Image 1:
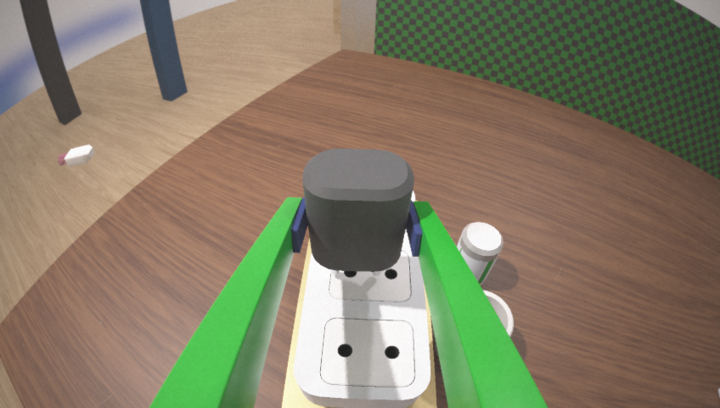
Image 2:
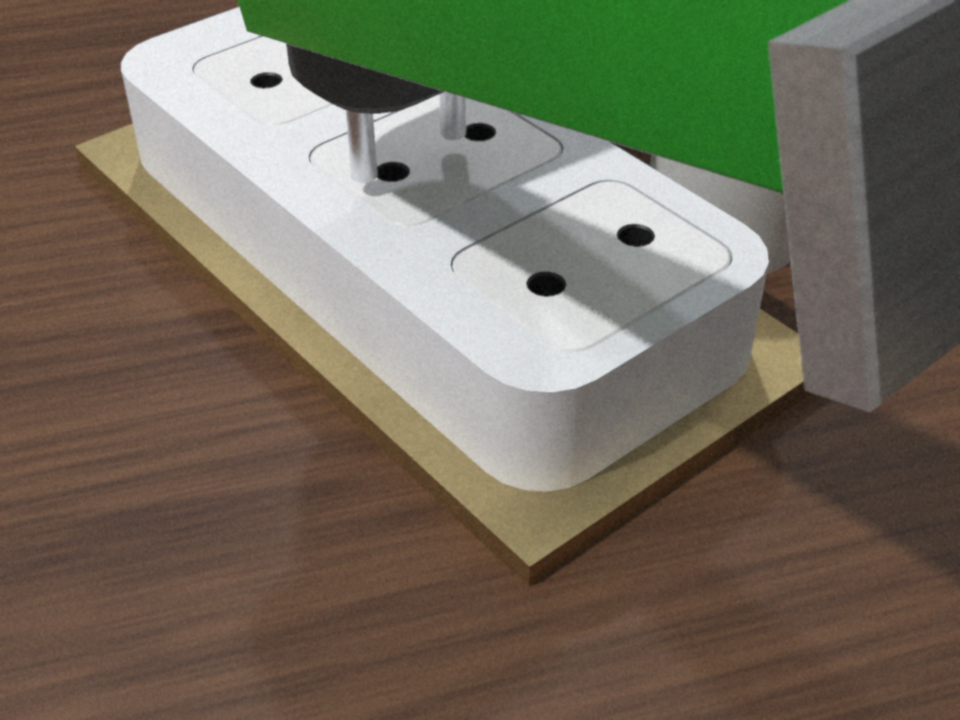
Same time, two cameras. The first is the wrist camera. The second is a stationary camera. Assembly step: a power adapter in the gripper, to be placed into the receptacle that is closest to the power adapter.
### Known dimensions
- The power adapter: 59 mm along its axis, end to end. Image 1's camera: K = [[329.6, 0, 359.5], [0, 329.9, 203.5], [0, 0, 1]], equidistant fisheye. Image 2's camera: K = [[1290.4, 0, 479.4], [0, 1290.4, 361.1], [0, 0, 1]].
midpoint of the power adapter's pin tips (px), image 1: [355, 272]
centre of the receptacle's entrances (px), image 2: [436, 151]
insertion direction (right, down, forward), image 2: [0.00, 0.74, 0.68]
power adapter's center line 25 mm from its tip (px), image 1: [356, 236]
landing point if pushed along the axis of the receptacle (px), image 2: [410, 171]
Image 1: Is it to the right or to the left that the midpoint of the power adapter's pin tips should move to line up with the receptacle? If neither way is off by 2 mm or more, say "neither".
right
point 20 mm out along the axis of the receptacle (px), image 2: [433, 46]
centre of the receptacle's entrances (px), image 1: [370, 273]
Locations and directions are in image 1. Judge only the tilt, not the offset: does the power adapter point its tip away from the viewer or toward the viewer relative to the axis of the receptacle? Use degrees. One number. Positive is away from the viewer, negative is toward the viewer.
0
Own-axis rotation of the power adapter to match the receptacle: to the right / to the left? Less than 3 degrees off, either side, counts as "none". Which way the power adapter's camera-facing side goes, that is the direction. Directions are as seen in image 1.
none
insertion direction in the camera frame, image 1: [-0.03, 0.72, 0.69]
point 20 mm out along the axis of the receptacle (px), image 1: [373, 246]
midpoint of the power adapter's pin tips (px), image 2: [409, 156]
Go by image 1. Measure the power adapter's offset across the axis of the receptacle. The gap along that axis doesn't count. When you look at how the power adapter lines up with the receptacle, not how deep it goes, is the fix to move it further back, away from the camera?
Yes
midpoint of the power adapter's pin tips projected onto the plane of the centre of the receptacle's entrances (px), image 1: [355, 275]
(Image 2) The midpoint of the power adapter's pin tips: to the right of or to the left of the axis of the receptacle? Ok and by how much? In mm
4.5 mm left
